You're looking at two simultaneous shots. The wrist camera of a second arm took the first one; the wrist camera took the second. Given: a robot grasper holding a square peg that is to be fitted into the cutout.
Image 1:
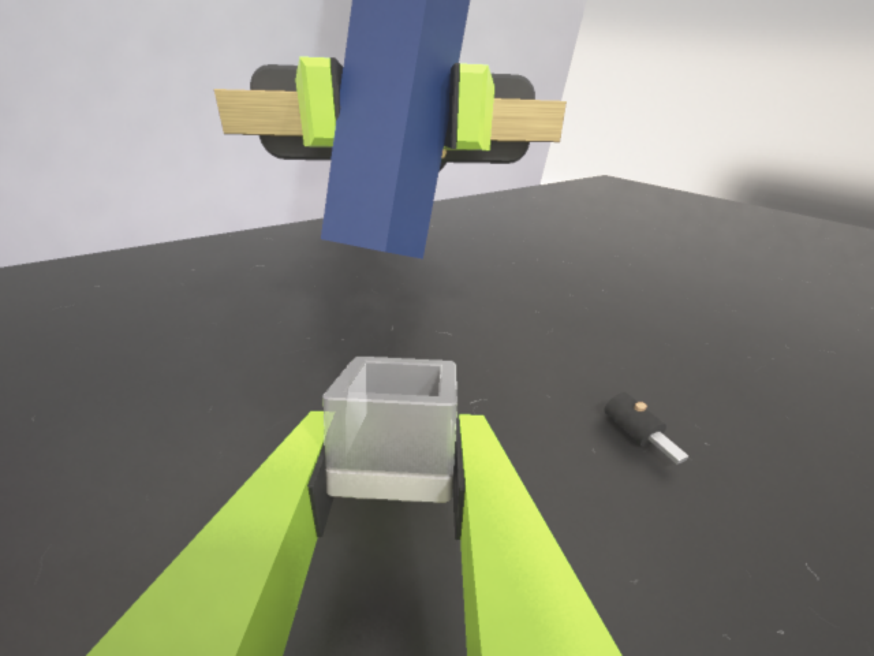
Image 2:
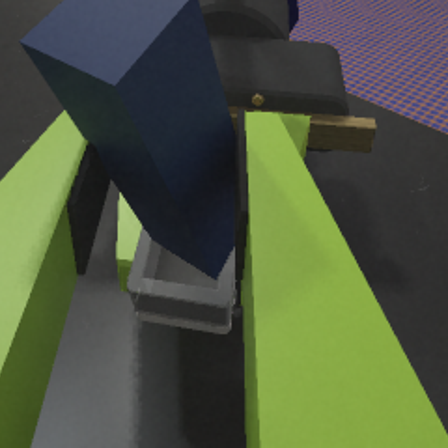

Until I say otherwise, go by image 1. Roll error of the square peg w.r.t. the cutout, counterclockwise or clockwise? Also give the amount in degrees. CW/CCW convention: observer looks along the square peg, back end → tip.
clockwise, 23°
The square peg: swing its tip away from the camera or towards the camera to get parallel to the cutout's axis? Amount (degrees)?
away, 2°
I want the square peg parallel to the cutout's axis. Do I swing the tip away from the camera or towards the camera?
away
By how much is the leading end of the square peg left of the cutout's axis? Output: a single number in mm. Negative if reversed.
5.9
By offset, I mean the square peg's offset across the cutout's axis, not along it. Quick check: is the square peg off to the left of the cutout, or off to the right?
It's off to the left.
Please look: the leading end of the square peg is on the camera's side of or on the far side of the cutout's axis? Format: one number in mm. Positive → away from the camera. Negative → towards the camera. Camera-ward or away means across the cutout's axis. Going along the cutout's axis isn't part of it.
7.7
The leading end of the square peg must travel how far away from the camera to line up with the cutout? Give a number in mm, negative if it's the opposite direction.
-7.7
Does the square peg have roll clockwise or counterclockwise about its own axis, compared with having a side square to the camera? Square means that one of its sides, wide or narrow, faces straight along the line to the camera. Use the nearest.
clockwise
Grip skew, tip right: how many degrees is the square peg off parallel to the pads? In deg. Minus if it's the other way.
-11
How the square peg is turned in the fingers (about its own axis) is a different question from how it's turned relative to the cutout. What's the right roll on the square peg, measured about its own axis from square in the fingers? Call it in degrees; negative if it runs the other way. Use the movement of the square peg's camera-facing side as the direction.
-30
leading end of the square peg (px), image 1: [374, 249]
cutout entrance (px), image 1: [398, 376]
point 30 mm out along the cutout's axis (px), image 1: [400, 250]
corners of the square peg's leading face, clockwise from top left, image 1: [320, 239], [366, 247], [423, 259], [385, 251]
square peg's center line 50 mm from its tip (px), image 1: [411, 19]
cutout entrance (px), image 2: [187, 244]
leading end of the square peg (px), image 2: [204, 223]
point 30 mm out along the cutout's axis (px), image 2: [180, 192]
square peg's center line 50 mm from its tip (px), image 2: [146, 99]
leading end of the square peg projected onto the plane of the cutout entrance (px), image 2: [208, 272]
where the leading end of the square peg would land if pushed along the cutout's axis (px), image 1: [374, 365]
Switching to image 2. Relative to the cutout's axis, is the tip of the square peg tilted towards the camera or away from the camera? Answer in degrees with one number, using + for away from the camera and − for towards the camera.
1
